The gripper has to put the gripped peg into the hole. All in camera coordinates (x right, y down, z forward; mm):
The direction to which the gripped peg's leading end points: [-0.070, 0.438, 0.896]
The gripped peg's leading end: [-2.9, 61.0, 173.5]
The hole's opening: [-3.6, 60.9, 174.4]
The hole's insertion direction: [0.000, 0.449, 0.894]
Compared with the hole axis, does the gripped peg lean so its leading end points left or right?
Left
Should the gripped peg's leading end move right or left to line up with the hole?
Left
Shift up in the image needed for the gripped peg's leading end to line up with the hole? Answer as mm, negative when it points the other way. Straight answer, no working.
0.6
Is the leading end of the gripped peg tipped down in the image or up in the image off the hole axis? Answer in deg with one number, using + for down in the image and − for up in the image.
-1
